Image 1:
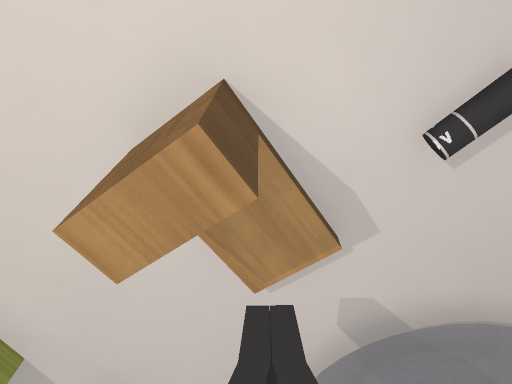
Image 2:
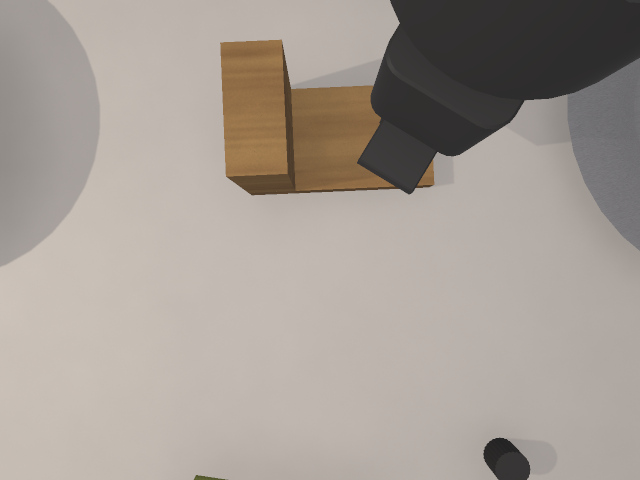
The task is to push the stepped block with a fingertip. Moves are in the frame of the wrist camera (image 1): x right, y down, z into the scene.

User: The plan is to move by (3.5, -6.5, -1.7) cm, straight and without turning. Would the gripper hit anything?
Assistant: No

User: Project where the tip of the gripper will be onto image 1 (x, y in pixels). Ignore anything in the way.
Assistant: (366, 166)

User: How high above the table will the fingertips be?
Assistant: 4.5 cm

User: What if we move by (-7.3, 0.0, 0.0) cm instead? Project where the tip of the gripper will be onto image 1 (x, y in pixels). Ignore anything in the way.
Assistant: (95, 325)

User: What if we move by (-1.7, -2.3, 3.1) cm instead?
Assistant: (233, 256)
